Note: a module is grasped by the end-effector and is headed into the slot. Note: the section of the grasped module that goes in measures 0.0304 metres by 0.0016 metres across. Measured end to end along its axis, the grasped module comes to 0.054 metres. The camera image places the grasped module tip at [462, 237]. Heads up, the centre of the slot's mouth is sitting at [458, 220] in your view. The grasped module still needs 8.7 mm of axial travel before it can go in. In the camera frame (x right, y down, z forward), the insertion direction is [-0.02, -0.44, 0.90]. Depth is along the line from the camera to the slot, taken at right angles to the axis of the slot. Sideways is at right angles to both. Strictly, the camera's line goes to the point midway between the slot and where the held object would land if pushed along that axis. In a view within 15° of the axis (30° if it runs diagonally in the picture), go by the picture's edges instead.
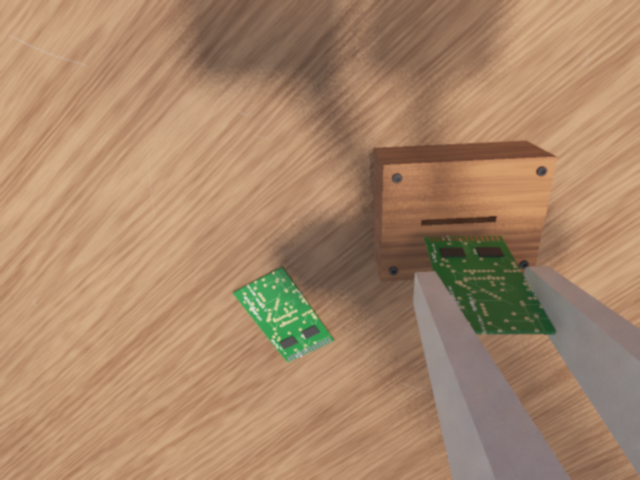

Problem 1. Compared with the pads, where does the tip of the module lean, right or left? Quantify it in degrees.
right, 4 degrees

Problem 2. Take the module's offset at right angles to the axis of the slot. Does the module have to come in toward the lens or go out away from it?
in

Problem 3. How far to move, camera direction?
2.2 mm toward the camera.

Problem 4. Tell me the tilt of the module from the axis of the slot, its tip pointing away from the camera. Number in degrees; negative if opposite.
-2

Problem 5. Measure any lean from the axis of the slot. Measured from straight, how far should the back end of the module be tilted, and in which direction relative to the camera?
2°, toward the camera

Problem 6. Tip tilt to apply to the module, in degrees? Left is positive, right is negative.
+7°

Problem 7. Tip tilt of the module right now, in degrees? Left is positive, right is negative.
-7°
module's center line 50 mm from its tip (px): [499, 322]
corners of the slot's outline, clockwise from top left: [421, 219], [497, 215], [496, 222], [420, 225]
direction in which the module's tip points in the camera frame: [0.05, -0.53, 0.84]
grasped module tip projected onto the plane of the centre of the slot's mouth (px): [455, 228]
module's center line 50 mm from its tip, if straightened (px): [514, 309]
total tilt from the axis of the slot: 7 degrees
